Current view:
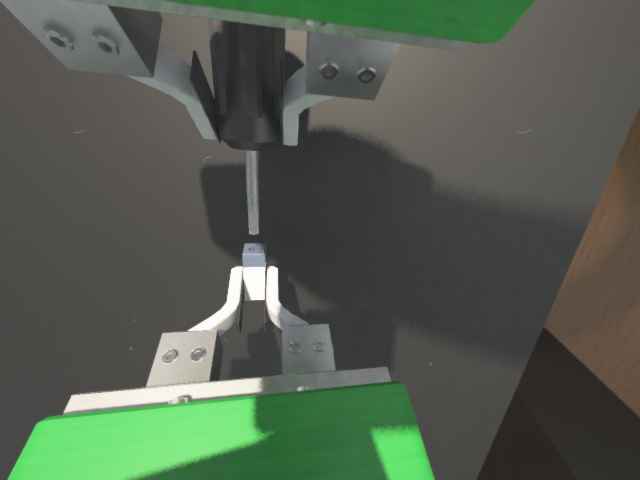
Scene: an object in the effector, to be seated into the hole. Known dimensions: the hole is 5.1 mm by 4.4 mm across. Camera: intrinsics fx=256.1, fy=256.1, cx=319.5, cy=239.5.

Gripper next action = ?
It's lined up and straight, so slide it straight in.
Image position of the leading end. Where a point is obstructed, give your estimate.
[254, 233]
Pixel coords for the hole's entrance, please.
[254, 248]
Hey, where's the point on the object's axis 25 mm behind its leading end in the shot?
[252, 171]
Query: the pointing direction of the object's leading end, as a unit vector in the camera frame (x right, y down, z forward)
[-0.08, 0.89, 0.44]
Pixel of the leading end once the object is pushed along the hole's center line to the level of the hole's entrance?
[254, 248]
